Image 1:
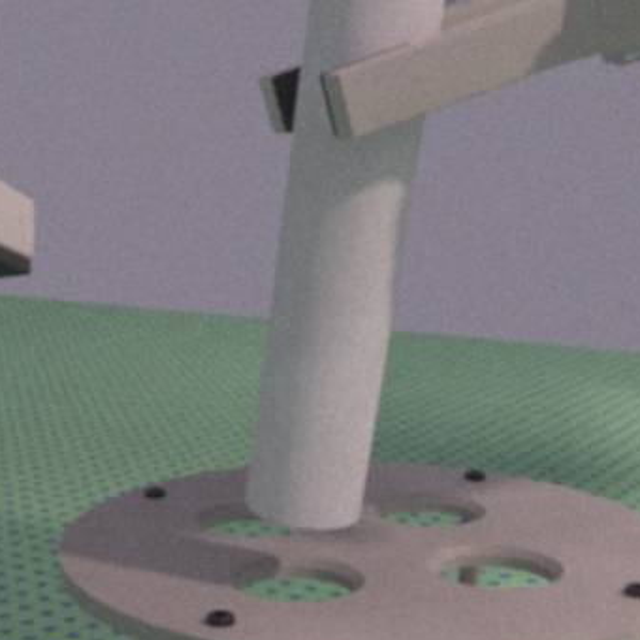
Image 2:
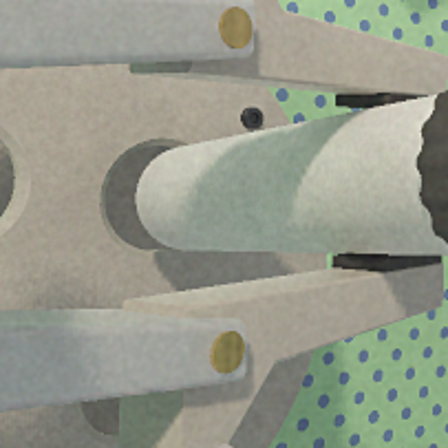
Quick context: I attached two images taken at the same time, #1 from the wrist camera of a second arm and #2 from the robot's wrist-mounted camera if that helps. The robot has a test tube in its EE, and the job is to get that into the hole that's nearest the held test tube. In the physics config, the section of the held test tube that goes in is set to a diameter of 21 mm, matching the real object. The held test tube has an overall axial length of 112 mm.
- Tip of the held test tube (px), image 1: (301, 512)
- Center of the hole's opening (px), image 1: (295, 578)
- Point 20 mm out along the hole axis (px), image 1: (297, 475)
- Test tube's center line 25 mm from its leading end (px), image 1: (320, 380)
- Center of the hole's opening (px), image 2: (162, 198)
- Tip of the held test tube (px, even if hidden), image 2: (187, 198)
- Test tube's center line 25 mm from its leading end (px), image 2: (237, 193)
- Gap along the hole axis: 13 mm
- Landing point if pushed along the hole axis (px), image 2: (159, 194)
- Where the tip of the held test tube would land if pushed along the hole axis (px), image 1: (300, 579)

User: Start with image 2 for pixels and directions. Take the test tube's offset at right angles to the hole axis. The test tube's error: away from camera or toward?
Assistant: Toward the camera.

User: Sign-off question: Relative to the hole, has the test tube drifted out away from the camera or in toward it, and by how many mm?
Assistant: In toward the camera, 1 mm

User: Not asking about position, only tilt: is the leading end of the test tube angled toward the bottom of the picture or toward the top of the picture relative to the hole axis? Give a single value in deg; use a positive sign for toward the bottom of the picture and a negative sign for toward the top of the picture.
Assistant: 5

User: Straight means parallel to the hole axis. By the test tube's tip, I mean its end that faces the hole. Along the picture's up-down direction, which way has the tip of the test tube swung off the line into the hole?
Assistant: Downward

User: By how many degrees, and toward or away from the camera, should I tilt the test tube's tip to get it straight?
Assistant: 6 degrees, toward the camera.

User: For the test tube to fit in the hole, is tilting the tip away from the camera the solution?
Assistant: No

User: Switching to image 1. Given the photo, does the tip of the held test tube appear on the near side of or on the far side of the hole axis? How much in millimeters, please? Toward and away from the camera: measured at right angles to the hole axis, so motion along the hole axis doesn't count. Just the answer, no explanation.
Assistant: 1 mm to the near side
